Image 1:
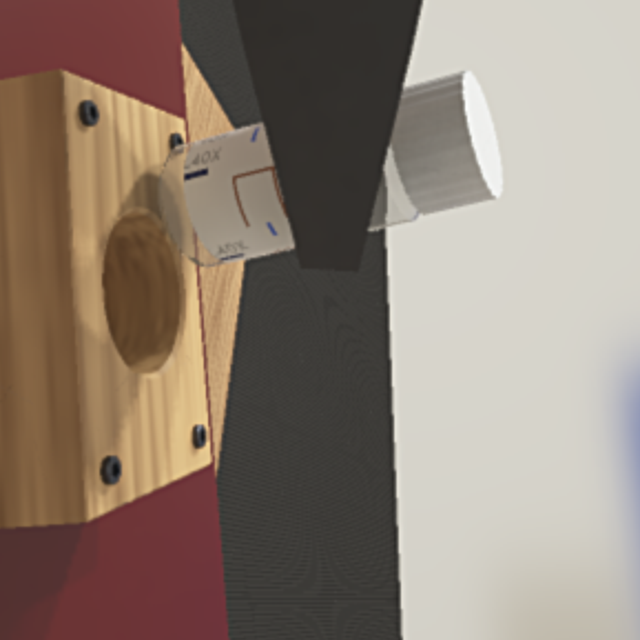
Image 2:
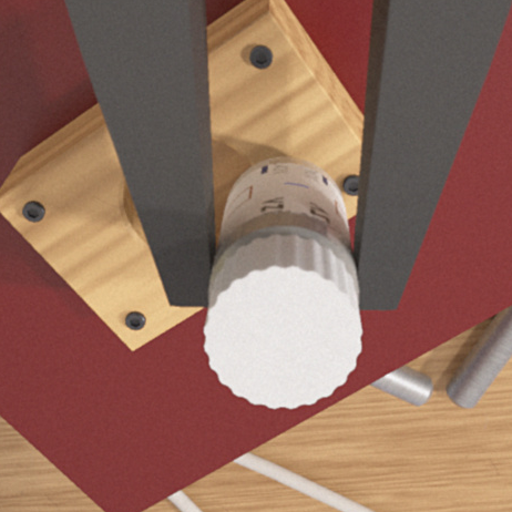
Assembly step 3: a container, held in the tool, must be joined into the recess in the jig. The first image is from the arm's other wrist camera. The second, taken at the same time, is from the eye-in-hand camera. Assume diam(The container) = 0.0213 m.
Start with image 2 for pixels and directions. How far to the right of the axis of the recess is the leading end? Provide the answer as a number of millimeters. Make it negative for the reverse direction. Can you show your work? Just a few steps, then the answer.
Leading end at [285, 211], recess at [193, 203]
Gap along the axis ≈ 3.4 mm
Pushed straight in, it lands at [285, 203]
Its miss has a component of 91.6 px right
Scale that way ≈ 5.5 px/mm
Offset = 91.6 / 5.5 = 16.7 mm
Final answer: 16.7

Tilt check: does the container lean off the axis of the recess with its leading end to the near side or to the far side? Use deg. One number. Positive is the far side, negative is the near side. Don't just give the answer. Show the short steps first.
If it were straight, the container would be seen about 26° from end-on
It's seen about 18° from end-on
Its back end leans 26 - 18 = 8° to the near side, so its leading end points to the far side
Final answer: 8

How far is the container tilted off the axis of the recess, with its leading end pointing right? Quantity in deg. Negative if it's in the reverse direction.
1
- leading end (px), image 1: [187, 208]
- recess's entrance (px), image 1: [148, 291]
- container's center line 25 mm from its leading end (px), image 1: [319, 175]
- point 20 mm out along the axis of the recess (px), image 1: [266, 277]
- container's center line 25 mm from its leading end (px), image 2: [284, 261]
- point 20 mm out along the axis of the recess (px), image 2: [182, 255]
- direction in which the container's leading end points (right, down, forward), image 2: [-0.05, -0.37, 0.93]
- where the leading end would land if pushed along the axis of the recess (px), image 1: [169, 211]

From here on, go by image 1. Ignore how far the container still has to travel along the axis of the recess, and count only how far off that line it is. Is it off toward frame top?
Yes

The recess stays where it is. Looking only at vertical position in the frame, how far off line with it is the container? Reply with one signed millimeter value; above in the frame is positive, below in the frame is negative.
+12.7 mm
